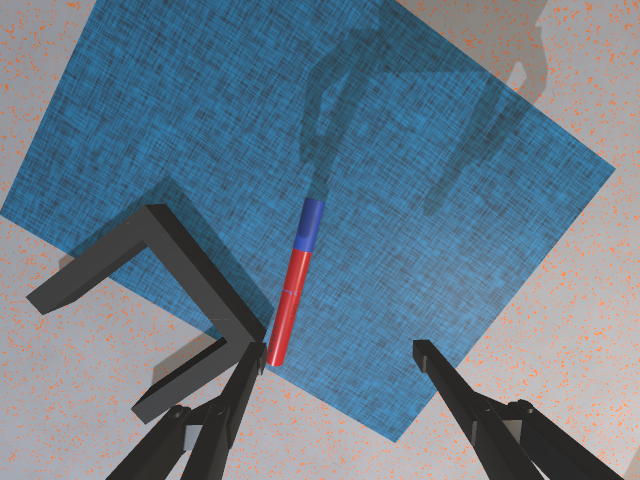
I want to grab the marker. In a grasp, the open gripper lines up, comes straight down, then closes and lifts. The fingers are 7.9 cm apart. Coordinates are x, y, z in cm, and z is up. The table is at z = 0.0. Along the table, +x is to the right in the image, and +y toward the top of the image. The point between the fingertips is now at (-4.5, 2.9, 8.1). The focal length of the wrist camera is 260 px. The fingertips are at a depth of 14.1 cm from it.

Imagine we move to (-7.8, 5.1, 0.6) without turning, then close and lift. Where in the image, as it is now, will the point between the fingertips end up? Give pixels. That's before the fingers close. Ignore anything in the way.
(292, 271)

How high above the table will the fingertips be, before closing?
0.6 cm

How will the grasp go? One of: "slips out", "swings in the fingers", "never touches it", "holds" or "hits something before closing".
holds
